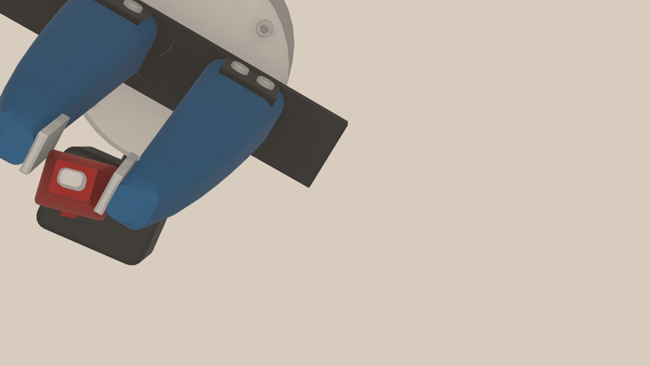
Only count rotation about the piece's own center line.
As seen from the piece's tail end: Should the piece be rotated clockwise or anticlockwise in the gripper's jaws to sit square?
Anticlockwise
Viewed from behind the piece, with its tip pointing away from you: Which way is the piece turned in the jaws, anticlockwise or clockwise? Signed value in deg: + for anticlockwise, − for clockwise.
-14.0
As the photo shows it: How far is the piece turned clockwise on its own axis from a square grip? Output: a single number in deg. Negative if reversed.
-14.0
